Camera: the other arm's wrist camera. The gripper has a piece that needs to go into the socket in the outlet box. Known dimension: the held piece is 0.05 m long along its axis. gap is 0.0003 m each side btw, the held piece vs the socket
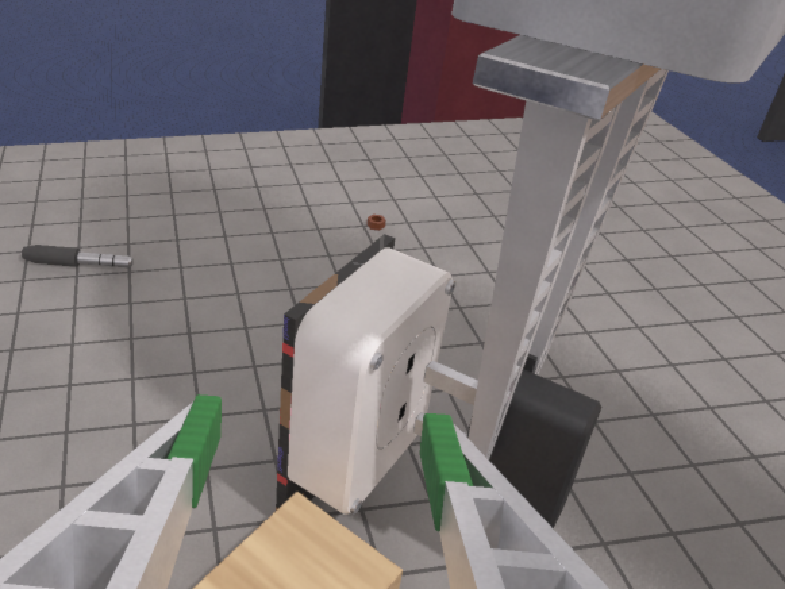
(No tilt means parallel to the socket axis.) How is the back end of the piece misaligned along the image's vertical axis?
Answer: Tilted up

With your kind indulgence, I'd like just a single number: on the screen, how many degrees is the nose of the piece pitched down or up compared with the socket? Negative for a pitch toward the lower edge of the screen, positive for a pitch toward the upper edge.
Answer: -2°
